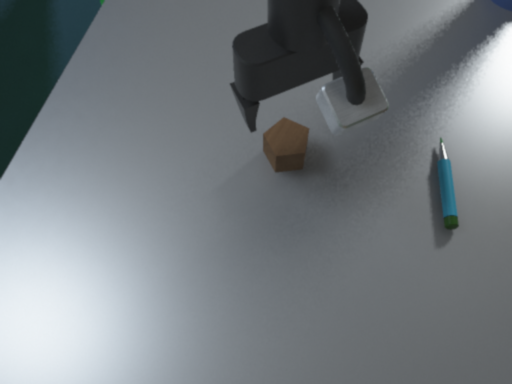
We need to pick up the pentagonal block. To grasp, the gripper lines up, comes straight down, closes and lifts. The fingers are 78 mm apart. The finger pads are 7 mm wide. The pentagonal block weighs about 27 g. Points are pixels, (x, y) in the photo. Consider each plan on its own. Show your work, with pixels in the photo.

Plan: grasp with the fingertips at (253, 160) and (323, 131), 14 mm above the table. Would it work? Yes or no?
Way in: clear.
The fingers overlap it by 19 mm from their tips.
Width at the pads: 42 mm
Once gripped, the pads press on it head-on.
Weight: about 27 g
Center of mass: (286, 146), 3 mm horizontally from the middle of where it's gripped
The pads can hold that.
Answer: Yes

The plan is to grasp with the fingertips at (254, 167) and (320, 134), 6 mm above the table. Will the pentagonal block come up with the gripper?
Way in: clear.
The fingers overlap it by 27 mm from their tips.
Width at the pads: 42 mm
Once gripped, the pads press on it head-on.
Weight: about 27 g
Center of mass: (286, 146), 4 mm horizontally from the middle of where it's gripped
The pads can hold that.
Answer: Yes

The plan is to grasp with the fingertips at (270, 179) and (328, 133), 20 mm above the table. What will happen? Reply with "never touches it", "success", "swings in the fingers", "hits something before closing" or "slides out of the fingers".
Way in: clear.
The fingers overlap it by 13 mm from their tips.
They meet a corner or a slope.
That's too steep for friction to hold.
Answer: slides out of the fingers
